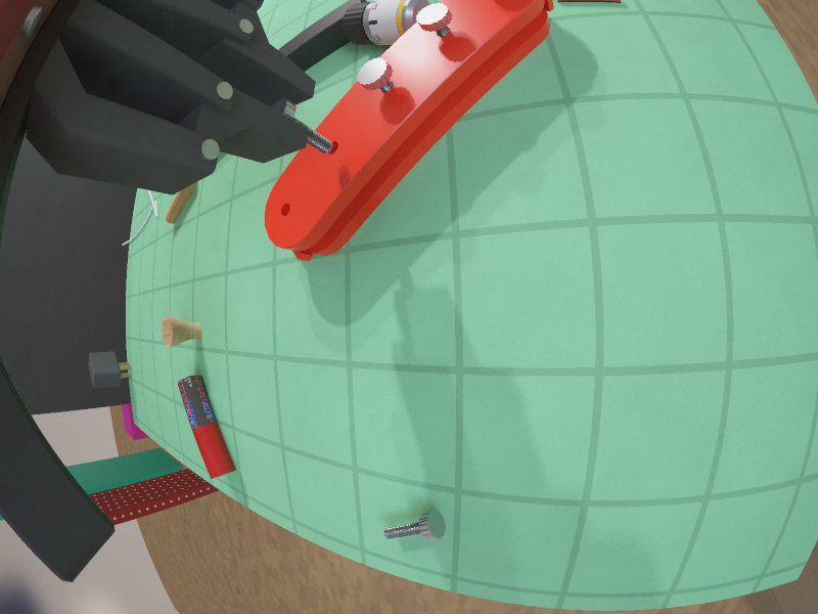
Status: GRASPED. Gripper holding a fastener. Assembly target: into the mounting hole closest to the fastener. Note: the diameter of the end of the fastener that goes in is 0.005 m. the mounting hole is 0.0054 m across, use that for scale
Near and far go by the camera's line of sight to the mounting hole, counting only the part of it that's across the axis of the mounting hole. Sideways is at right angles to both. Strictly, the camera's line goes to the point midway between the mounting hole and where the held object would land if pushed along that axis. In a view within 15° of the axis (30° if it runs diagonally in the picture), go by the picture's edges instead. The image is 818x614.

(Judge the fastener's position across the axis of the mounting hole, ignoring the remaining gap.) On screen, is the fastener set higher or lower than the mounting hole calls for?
lower

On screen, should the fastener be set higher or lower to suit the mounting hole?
higher

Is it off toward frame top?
No

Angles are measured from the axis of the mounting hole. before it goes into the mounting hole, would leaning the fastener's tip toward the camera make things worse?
yes

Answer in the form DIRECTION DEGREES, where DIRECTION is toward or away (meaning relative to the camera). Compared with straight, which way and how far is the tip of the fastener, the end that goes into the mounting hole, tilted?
toward 7

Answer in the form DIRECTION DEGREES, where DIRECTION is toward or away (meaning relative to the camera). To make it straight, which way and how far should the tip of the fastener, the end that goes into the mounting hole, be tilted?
away 7

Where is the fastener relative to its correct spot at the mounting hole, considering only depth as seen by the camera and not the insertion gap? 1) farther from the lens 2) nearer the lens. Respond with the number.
2

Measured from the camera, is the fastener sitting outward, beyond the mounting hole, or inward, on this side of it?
Inward
